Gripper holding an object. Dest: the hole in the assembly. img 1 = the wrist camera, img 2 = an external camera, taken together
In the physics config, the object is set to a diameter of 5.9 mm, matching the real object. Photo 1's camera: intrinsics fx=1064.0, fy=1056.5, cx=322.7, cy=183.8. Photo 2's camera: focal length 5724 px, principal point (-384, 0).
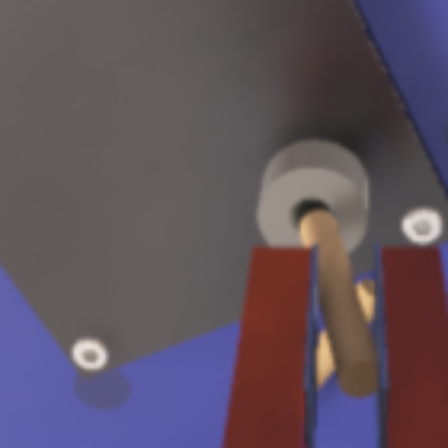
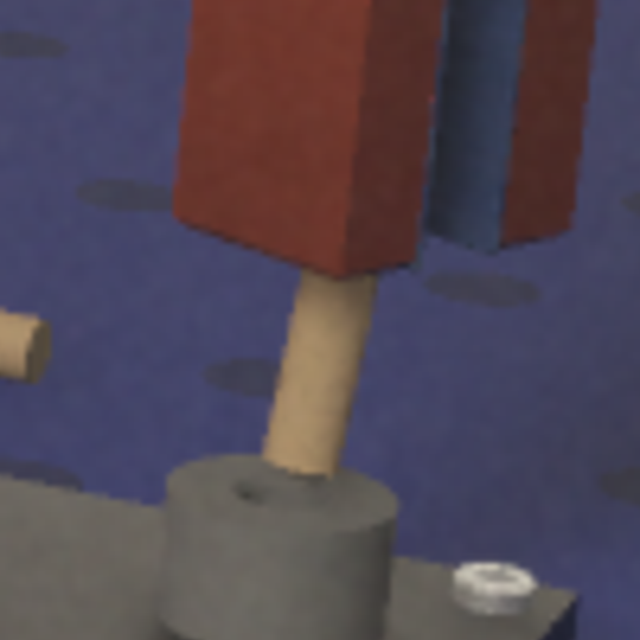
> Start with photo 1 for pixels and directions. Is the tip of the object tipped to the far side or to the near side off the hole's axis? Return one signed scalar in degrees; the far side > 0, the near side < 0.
1.3

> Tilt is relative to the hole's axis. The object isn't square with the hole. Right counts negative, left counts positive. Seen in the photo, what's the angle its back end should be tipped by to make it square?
10.1°

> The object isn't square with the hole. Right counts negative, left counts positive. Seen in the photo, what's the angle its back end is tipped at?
-10.1°
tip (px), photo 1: (318, 227)
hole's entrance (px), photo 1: (312, 216)
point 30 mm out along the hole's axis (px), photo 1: (302, 324)
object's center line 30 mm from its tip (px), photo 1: (348, 335)
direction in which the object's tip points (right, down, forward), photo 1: [-0.14, -0.45, 0.88]
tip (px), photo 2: (300, 464)
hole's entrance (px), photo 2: (282, 493)
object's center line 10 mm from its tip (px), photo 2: (327, 338)
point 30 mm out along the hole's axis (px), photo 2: (318, 116)
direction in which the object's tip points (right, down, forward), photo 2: [-0.19, 0.97, 0.13]
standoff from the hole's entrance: 2 mm
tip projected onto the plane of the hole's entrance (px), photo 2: (298, 493)
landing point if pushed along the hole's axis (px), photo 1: (319, 220)
